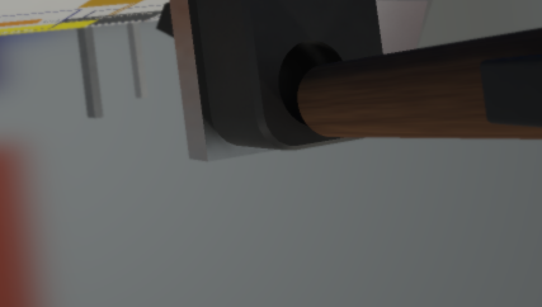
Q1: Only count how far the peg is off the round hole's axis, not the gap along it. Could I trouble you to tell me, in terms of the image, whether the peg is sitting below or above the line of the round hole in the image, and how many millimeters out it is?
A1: Below, 4.5 mm
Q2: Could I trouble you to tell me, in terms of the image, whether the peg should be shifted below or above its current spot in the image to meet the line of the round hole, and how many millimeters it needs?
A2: Above, 4.5 mm
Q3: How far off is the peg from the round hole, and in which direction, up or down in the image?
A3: 4.5 mm down
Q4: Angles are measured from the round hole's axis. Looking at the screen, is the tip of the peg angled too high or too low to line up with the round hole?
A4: Too low
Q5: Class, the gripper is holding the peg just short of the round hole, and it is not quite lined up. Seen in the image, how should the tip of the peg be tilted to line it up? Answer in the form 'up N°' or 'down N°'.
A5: up 3°
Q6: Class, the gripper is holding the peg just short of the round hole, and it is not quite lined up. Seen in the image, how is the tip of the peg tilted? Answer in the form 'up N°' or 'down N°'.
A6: down 3°
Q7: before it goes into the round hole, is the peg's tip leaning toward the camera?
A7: no
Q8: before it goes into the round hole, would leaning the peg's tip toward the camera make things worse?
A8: no
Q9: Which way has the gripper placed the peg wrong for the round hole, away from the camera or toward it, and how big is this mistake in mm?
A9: Away from the camera, 2.1 mm.
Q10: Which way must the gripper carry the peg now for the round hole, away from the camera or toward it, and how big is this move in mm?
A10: Toward the camera, 2.1 mm.
